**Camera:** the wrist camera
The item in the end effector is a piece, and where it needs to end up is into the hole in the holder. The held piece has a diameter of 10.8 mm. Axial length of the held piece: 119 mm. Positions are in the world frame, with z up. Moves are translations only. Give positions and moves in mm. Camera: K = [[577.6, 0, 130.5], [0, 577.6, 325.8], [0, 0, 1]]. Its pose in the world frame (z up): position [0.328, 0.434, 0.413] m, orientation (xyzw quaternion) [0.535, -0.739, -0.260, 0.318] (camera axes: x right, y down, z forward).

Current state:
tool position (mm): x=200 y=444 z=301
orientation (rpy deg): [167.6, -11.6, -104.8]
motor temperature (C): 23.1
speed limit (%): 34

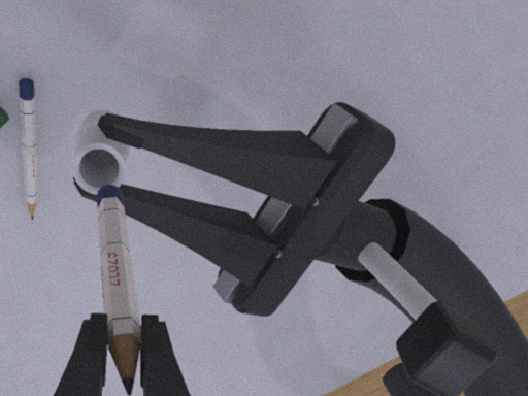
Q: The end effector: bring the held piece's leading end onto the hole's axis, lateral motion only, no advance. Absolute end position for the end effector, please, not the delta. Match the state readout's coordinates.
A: x=209 y=446 z=298
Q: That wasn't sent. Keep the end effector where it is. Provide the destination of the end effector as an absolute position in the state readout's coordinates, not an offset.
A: x=200 y=444 z=301
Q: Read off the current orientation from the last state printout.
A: [167.6, -11.6, -104.8]
